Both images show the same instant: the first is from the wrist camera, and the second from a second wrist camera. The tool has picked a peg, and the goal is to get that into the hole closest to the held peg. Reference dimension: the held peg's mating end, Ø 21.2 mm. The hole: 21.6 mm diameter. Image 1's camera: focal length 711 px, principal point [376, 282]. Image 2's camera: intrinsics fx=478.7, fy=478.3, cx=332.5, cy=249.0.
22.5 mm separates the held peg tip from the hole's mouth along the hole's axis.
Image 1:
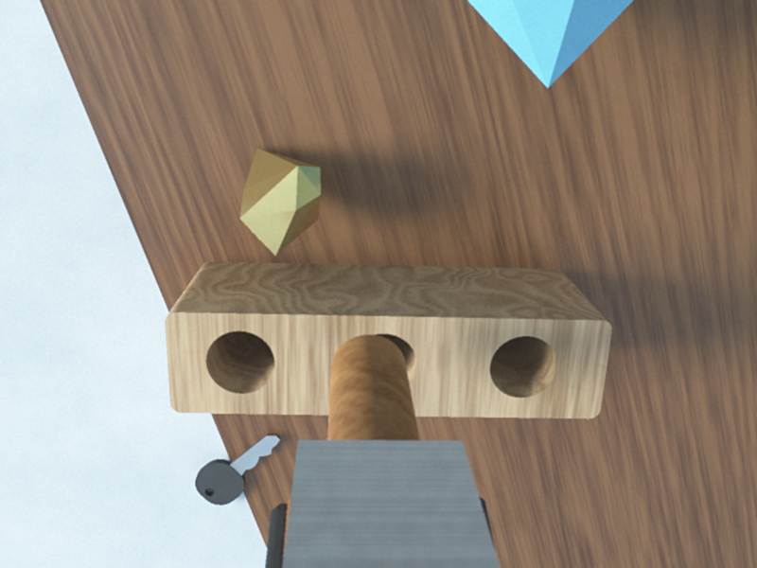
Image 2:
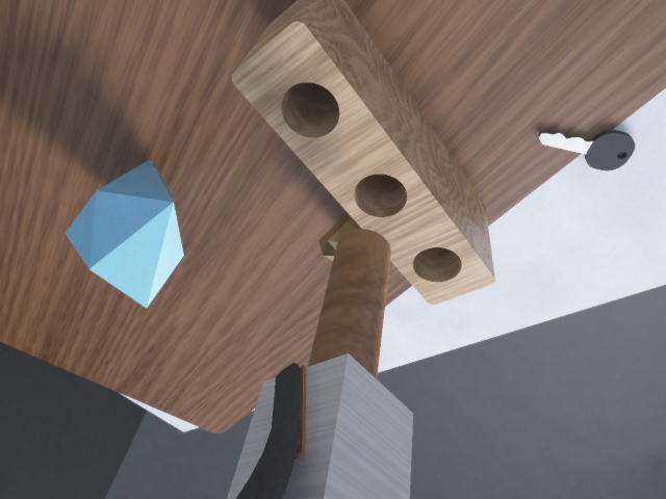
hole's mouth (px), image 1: [382, 365]
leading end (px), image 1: [368, 369]
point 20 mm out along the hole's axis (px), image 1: [385, 394]
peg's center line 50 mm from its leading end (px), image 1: [375, 469]
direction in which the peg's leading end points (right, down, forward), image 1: [-0.04, -0.32, 0.95]
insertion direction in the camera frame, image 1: [-0.03, -0.32, 0.95]
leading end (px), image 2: [363, 250]
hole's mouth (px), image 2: [380, 196]
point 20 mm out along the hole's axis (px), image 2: [375, 227]
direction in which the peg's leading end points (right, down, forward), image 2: [0.16, -0.66, 0.73]
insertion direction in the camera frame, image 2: [0.15, -0.67, 0.73]
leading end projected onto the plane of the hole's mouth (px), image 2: [369, 214]
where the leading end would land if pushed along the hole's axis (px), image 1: [367, 338]
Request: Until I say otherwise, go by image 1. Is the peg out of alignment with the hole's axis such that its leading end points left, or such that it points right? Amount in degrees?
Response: left, 1 degree
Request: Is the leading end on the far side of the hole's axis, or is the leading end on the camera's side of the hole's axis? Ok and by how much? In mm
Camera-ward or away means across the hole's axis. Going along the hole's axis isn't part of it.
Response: camera's side, 9.5 mm
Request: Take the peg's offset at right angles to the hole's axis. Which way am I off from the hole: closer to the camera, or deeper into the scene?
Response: Closer to the camera.
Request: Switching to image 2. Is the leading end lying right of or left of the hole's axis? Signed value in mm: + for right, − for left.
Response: -3.4
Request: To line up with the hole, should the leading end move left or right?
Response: right
